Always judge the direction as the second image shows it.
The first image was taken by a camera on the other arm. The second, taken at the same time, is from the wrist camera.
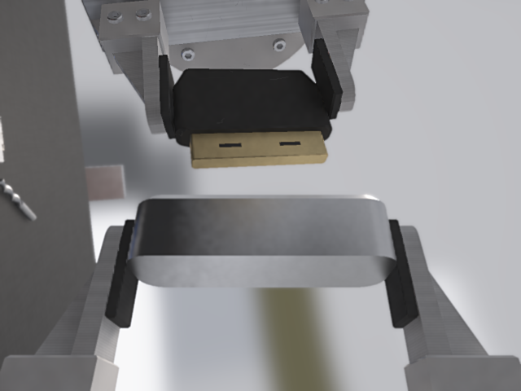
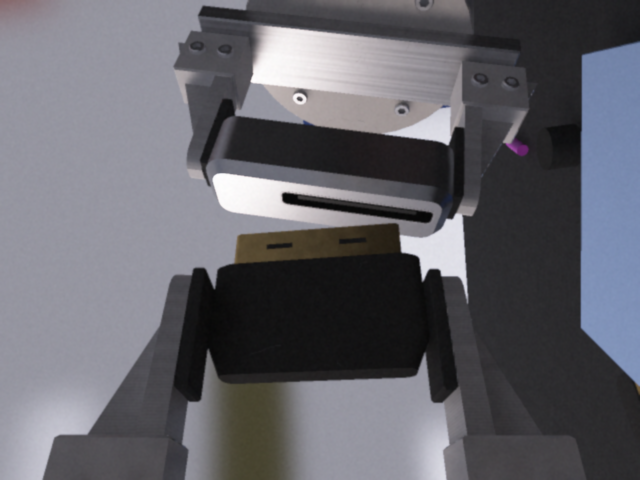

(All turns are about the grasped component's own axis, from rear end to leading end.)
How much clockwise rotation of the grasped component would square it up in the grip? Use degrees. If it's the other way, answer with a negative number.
+8.4
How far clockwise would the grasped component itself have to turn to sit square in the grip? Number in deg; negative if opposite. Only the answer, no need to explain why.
+8.4
